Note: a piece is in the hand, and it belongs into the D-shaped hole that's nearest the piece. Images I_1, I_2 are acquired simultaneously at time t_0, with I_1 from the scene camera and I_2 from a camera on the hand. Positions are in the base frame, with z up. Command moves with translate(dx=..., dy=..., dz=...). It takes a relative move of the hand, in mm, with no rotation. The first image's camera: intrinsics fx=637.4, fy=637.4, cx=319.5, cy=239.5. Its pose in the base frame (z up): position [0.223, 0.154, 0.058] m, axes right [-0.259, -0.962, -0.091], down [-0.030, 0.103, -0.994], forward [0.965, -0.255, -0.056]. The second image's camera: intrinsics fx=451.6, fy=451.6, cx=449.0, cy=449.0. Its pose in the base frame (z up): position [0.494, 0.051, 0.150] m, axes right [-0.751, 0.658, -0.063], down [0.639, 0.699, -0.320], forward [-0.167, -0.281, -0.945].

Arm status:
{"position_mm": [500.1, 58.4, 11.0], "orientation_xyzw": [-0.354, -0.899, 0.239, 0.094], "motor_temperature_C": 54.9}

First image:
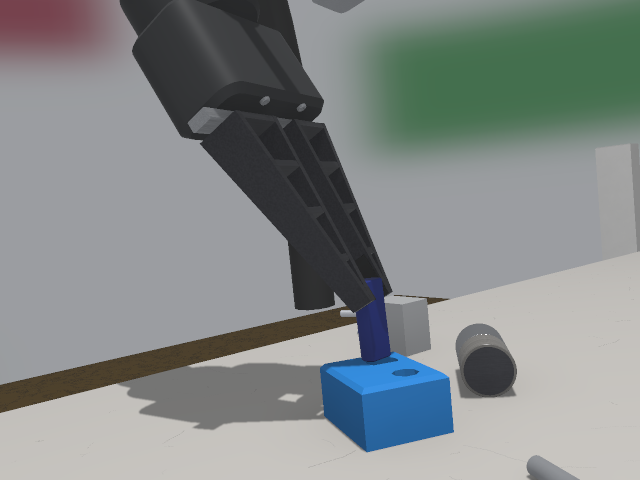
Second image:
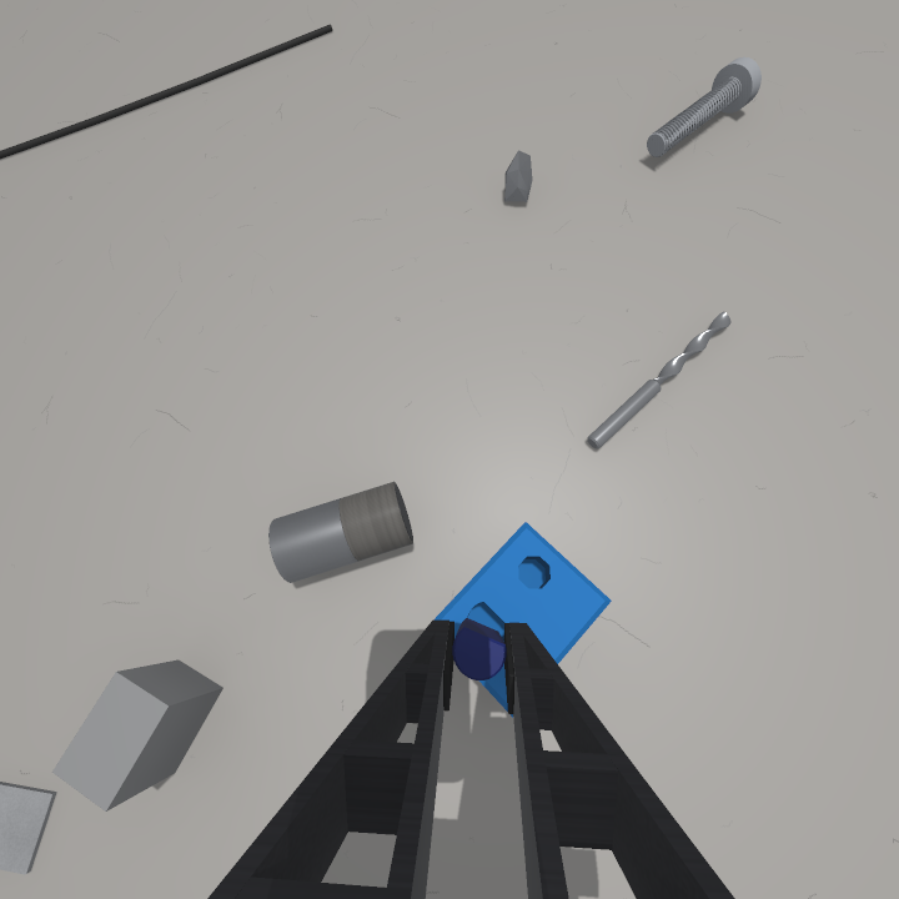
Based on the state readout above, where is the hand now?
[500.1, 58.4, 11.0]
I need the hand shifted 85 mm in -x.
translate(dx=-85.0, dy=0.0, dz=0.0)
